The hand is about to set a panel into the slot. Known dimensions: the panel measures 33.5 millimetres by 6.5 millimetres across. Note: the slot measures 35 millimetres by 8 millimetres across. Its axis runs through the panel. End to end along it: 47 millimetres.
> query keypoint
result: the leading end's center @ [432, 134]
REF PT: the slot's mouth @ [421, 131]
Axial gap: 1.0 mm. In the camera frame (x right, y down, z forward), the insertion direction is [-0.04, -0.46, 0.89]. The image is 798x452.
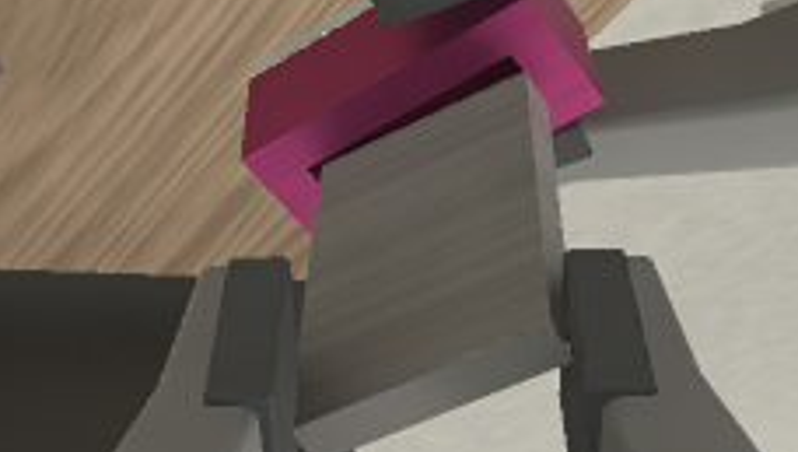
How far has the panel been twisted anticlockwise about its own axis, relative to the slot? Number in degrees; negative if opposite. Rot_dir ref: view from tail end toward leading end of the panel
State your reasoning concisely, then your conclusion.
Across its leading end, its midline runs from [333, 180] to [536, 86]
Matched to the slot, that would run from [337, 184] to [533, 82]
So it's rolled about 3° clockwise
Answer: -3

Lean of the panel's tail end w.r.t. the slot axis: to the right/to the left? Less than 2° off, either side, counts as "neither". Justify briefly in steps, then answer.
Leading end at [432, 134]
30 mm back along its center line: [431, 285]
If it were straight, that would be at [446, 289]
The difference has a component of 15.1 px to the left
At about 8.2 px/mm, that's 15.1 / 8.2 = 1.8 mm
Its tail end leans asin(1.8 / 30) = 3° that way, so its leading end points to the right
Answer: Left

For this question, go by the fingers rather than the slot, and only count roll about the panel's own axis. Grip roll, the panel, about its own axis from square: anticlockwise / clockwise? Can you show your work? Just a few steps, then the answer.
Across its leading end, its midline runs from [333, 180] to [536, 86]
Square in the fingers, that would run from [316, 135] to [550, 133]
So it's rolled about 29° anticlockwise
Answer: Anticlockwise

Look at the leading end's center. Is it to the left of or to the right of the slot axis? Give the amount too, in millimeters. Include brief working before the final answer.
Leading end at [432, 134], slot at [421, 131]
Gap along the axis ≈ 1.0 mm
Pushed straight in, it lands at [432, 130]
Its miss has a component of 11.1 px to the right
Scale that way ≈ 6.96 px/mm
Offset = 11.1 / 6.96 = 1.6 mm
Answer: Right, 1.6 mm

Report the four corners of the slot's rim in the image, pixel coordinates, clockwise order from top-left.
[306, 168], [510, 54], [539, 92], [337, 203]

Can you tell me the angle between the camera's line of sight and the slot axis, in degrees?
38°
